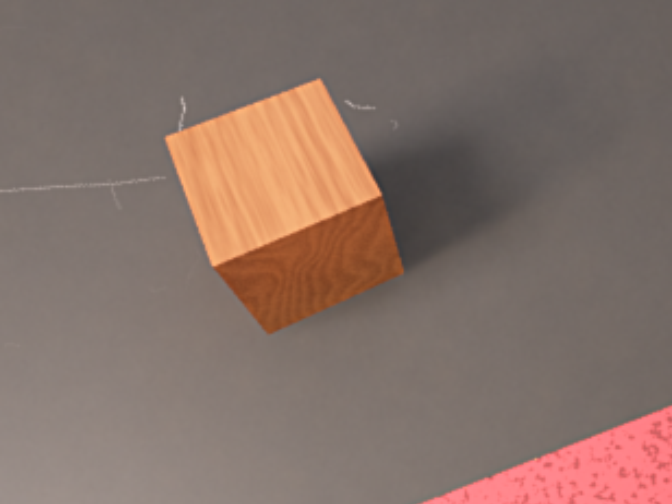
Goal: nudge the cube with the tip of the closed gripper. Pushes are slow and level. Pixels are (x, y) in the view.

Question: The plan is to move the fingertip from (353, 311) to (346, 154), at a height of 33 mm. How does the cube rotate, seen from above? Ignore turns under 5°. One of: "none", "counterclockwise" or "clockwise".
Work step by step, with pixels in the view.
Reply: In the view, it goes mostly up.
The center of mass is at (293, 210). Projected to the push's height, it's at (285, 193).
The push's line passes right of the center of mass.
Pushing up, right of the center of mass, turns it counterclockwise.
Answer: counterclockwise
